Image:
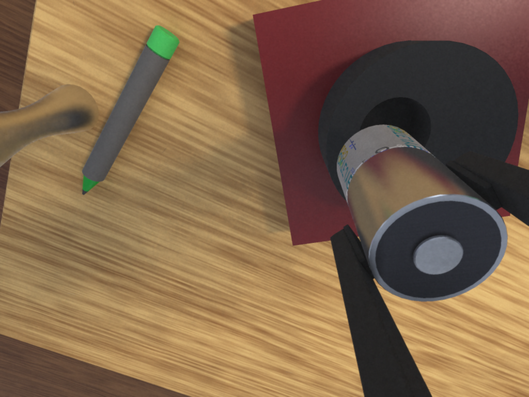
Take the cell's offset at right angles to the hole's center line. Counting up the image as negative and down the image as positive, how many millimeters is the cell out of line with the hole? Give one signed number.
+5.9 mm
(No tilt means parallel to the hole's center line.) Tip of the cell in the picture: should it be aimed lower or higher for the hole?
lower
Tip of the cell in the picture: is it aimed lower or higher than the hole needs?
higher
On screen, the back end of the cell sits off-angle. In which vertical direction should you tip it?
Up
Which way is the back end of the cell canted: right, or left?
It's canted left.
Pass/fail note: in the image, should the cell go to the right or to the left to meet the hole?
To the right
